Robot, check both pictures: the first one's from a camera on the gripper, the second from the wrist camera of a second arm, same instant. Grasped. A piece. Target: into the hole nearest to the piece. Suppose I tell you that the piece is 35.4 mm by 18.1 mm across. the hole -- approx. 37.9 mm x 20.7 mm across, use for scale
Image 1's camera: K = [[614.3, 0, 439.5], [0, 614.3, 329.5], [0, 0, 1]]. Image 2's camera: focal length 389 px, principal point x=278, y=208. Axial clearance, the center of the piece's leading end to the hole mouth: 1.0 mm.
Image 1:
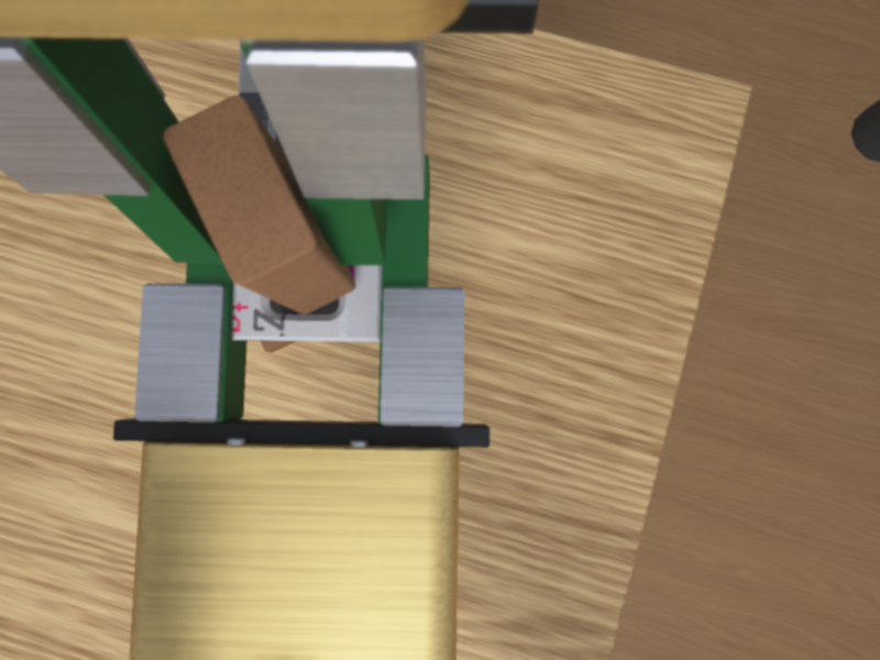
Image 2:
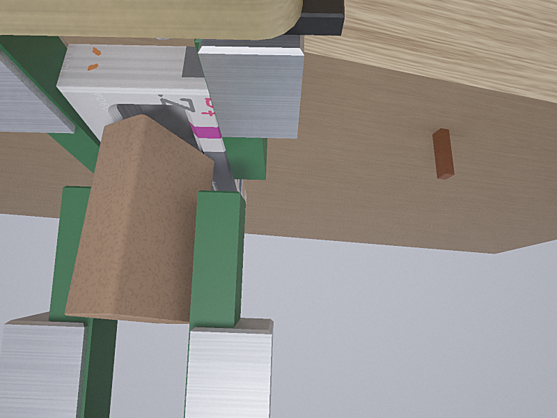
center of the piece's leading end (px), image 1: x=303, y=248
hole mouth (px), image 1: x=303, y=248
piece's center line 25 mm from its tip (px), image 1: x=280, y=227
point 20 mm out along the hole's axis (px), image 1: x=285, y=236
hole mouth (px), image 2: x=164, y=142
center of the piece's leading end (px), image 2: x=163, y=145
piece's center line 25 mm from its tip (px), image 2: x=153, y=215
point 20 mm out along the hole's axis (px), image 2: x=155, y=196
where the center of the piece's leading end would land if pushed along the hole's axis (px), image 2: x=164, y=142
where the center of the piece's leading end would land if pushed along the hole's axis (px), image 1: x=304, y=248
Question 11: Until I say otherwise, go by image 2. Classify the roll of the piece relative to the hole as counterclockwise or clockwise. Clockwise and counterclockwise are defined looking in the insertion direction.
counterclockwise
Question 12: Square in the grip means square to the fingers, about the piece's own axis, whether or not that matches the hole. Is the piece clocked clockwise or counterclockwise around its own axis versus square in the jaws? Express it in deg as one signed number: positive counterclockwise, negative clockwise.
+28
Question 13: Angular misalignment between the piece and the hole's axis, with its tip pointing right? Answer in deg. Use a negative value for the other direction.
0
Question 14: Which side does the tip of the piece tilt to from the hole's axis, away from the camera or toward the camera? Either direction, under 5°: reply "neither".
neither
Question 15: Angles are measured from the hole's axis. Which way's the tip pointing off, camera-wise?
Toward the camera.
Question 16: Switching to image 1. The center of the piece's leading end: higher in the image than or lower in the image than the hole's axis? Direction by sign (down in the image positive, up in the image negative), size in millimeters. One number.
0
